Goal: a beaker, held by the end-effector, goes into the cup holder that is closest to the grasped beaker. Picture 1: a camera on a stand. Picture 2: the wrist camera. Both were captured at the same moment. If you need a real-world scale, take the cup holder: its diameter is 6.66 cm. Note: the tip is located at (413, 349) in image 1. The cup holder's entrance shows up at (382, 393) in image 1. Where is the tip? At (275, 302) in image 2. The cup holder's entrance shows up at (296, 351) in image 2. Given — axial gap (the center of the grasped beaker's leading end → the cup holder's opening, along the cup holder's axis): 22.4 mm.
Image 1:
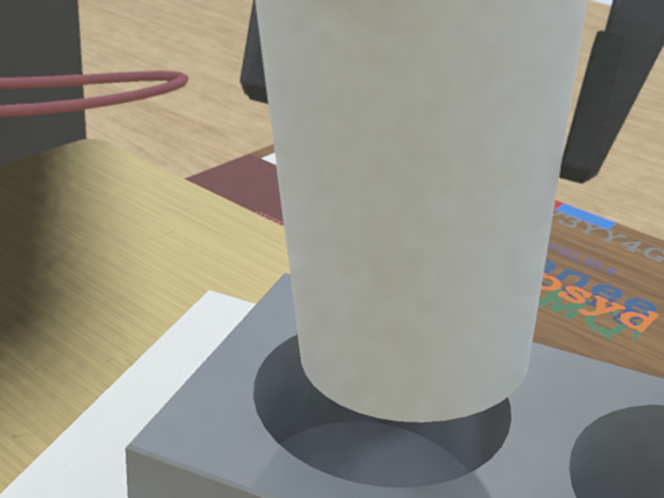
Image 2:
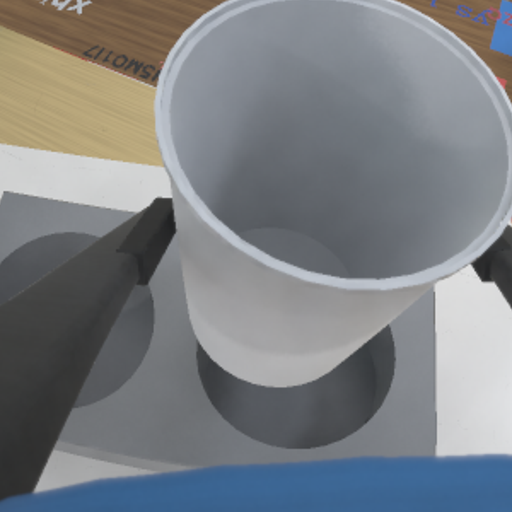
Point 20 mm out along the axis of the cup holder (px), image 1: (390, 330)
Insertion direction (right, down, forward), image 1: [-0.08, 0.87, 0.49]
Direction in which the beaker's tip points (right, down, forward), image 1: [0.03, 0.88, 0.47]
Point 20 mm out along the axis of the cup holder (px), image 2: (300, 333)
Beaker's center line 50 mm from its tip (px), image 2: (304, 228)
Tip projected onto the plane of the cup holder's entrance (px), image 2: (274, 326)
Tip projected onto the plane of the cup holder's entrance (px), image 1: (402, 423)

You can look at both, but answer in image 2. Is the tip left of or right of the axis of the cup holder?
Left

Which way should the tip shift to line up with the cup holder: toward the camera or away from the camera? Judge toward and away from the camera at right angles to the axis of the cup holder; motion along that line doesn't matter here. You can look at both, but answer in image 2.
Toward

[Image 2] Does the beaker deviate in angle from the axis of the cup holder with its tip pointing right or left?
Left

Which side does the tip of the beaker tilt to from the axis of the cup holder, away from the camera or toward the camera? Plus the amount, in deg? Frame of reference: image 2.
Toward, 1°

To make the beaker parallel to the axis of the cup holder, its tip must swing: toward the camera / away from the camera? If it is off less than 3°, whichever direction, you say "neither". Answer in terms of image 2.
neither

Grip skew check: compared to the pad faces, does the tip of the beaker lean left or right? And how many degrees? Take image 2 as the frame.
Left, 10°
